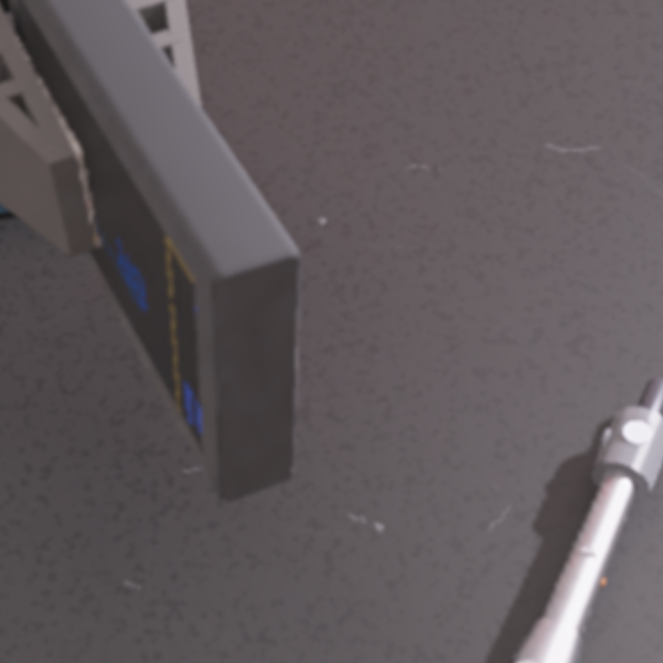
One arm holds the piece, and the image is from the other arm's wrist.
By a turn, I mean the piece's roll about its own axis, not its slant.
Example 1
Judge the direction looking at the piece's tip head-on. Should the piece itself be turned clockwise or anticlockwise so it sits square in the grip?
Anticlockwise
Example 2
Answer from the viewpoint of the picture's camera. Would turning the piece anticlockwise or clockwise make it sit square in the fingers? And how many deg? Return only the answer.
5 degrees anticlockwise
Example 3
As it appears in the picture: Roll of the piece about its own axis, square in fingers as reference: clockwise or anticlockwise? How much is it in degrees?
5 degrees clockwise
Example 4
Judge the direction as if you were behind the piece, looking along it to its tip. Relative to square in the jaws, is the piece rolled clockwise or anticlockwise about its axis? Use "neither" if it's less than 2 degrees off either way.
Anticlockwise
